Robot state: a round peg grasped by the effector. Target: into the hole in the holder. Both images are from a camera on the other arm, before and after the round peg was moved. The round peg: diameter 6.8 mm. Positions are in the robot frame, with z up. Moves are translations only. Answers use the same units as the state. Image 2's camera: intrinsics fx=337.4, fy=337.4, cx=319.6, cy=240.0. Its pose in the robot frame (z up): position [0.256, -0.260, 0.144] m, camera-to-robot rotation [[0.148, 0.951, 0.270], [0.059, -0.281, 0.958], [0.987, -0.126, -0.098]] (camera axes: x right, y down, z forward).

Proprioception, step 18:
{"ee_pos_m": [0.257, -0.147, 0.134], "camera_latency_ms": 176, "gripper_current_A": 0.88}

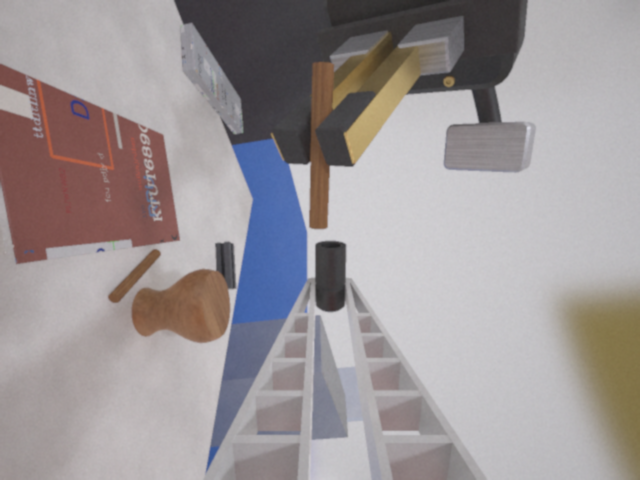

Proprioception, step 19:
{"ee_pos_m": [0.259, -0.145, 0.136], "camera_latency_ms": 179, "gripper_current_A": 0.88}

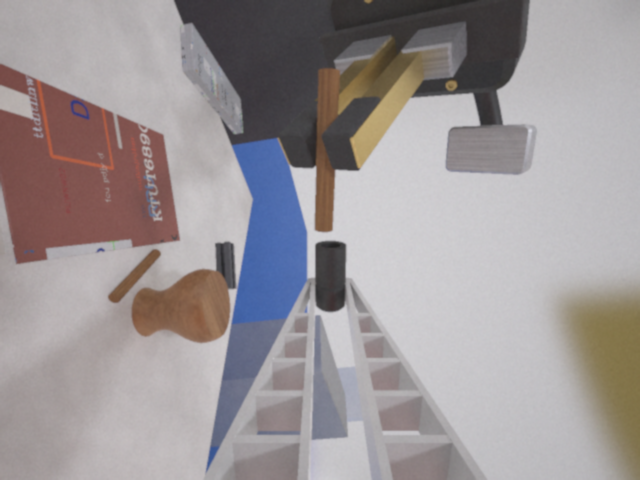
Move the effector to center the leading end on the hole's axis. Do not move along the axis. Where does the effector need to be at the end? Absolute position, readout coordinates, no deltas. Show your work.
Now at [0.259, -0.145, 0.136]
Move by [0.000, -0.006, 0.003]
x: 0.259 + 0.000 = 0.259
y: -0.145 - 0.006 = -0.151
z: 0.136 + 0.003 = 0.139
So: [0.259, -0.151, 0.139]
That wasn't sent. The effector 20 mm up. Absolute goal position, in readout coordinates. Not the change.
[0.259, -0.145, 0.156]
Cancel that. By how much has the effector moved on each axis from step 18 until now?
[0.002, 0.002, 0.002]
